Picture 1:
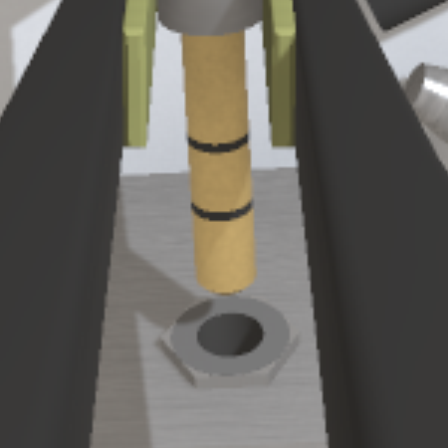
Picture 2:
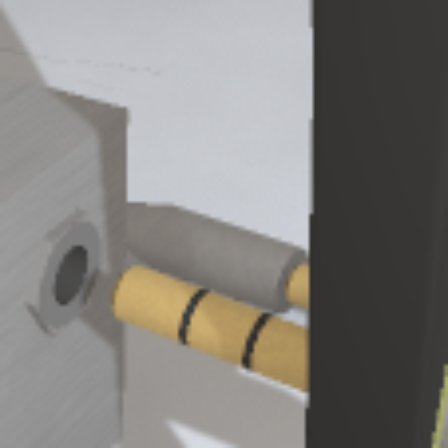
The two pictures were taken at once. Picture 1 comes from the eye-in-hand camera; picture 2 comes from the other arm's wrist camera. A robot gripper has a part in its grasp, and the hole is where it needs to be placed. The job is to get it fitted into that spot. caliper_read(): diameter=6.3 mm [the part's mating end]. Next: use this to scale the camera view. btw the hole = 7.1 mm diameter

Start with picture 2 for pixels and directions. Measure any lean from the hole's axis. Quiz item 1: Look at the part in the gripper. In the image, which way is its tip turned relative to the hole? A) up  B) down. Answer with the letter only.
A

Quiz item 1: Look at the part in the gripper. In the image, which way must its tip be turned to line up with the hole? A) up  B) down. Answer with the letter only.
B

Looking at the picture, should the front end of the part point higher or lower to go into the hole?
lower
